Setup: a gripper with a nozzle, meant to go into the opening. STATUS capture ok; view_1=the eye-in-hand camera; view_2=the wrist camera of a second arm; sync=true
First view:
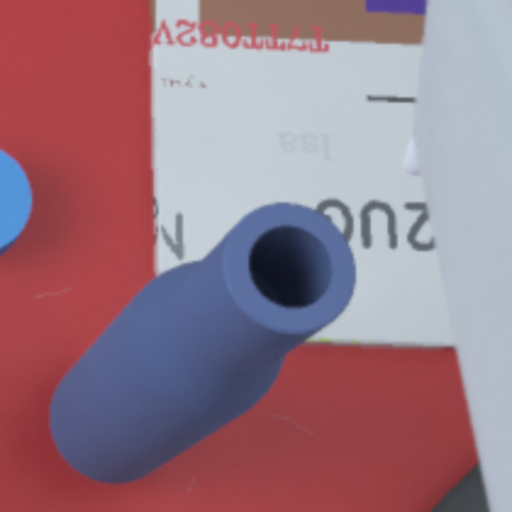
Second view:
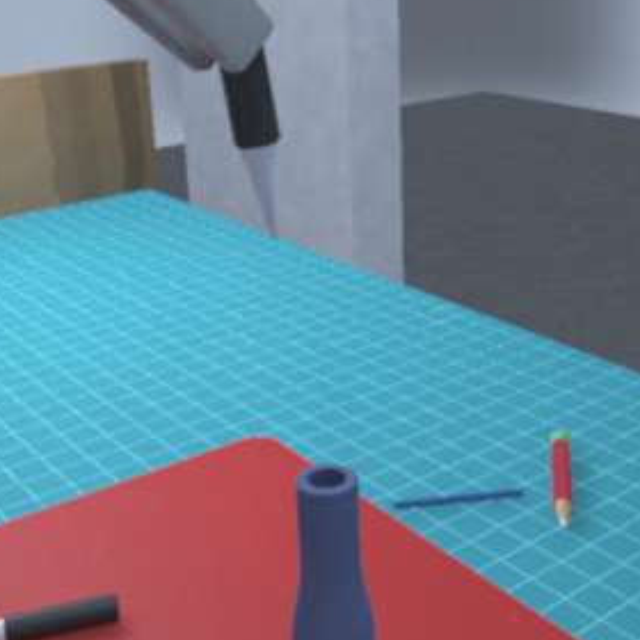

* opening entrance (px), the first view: (290, 266)
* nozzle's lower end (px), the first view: (413, 165)
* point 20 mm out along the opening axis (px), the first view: (332, 230)
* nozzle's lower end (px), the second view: (276, 239)
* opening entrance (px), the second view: (326, 478)
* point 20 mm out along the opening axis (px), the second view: (324, 417)
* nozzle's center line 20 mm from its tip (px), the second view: (263, 169)
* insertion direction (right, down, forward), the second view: [0.02, 0.95, 0.31]
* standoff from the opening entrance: 0.0743 m
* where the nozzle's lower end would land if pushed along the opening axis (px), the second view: (289, 475)
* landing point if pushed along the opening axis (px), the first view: (232, 319)
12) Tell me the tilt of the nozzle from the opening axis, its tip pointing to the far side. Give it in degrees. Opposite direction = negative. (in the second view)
-2
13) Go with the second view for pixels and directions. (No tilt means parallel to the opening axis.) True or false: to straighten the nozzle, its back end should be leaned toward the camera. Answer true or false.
true
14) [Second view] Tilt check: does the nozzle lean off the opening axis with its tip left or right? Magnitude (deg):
right, 7°
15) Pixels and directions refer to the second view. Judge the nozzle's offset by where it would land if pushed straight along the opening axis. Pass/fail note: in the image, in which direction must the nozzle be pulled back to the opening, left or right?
Right
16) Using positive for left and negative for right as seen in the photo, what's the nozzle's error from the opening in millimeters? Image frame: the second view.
+11.1 mm
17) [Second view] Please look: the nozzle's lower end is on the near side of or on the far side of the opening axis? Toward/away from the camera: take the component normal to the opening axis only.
far side
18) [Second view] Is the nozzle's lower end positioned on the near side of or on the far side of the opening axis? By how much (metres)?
far side, 0.0030 m
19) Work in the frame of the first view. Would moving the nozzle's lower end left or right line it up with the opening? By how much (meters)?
right, 0.0087 m
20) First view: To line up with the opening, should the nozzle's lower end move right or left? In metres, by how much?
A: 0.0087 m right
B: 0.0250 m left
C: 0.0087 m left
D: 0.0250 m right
A
